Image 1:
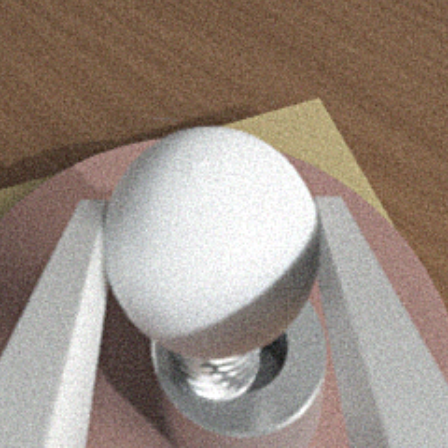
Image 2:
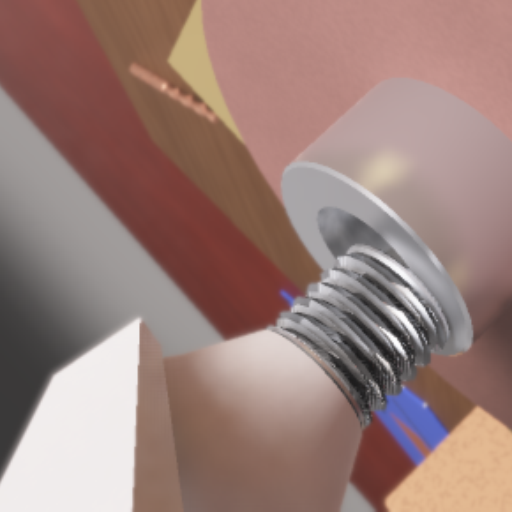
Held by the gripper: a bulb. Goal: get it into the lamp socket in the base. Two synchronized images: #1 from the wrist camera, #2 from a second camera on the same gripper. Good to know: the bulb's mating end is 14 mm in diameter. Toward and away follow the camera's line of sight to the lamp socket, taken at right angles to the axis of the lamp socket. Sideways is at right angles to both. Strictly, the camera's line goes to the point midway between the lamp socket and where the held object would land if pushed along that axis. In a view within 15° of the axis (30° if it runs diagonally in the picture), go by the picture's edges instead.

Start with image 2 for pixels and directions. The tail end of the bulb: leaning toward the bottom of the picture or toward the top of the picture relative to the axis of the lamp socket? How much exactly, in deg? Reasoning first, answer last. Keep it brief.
Leading end at (399, 292)
30 mm back along its center line: (195, 499)
If it were straight, that would be at (194, 499)
The difference has a component of 0.1 px toward the bottom of the picture
At about 10.96 px/mm, that's 0.1 / 10.96 = 0.0 mm
Its tail end leans asin(0.0 / 30) = 0° that way
=> 0°
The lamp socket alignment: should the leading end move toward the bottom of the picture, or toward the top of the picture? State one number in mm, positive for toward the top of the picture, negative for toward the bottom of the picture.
4.4
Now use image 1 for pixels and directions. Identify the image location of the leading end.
(213, 355)
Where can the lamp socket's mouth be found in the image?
(238, 341)
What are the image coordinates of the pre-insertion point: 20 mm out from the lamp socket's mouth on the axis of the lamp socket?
(239, 268)
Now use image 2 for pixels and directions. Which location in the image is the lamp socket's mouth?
(369, 261)
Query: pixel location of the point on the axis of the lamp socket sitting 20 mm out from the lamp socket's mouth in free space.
(236, 391)
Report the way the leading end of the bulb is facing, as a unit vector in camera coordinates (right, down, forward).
[0.73, -0.58, 0.36]
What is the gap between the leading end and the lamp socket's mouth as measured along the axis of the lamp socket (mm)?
0.2 mm
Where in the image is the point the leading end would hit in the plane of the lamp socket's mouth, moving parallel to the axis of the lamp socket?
(400, 291)
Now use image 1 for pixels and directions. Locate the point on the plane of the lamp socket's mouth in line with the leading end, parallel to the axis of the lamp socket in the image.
(213, 356)
